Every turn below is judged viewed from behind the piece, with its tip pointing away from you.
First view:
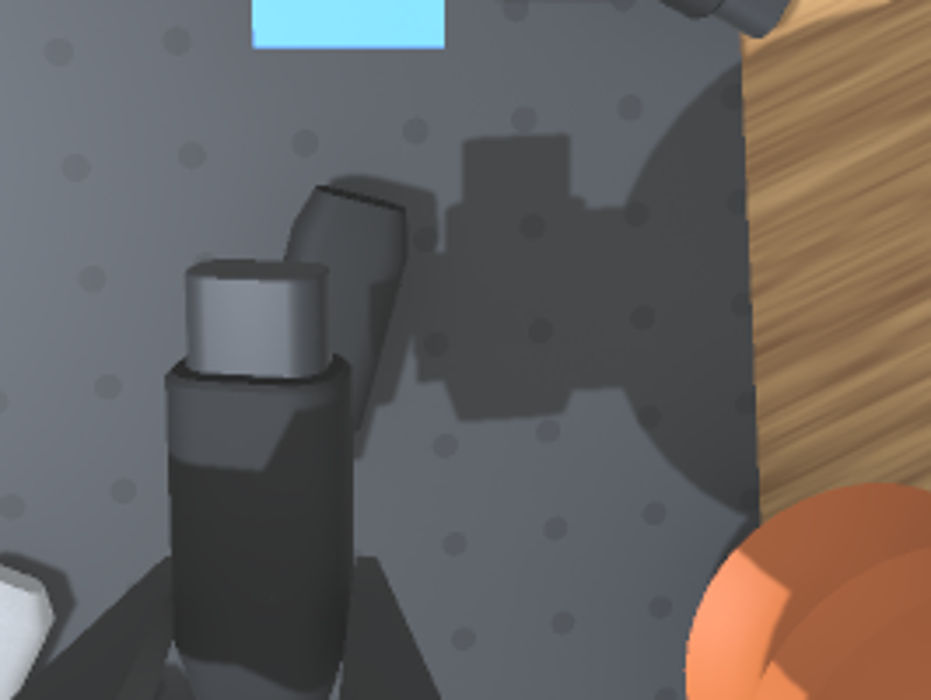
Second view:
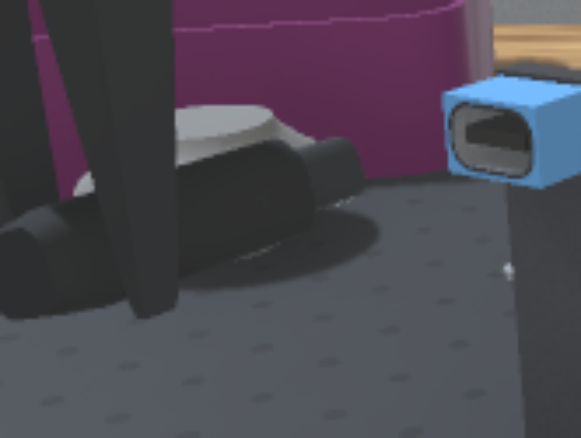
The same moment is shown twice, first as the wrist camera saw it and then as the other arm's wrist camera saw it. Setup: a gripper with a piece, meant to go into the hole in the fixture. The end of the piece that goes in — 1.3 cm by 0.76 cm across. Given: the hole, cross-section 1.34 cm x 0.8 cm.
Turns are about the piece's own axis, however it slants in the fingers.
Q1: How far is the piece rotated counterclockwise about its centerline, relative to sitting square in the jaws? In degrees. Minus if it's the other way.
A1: 9.4
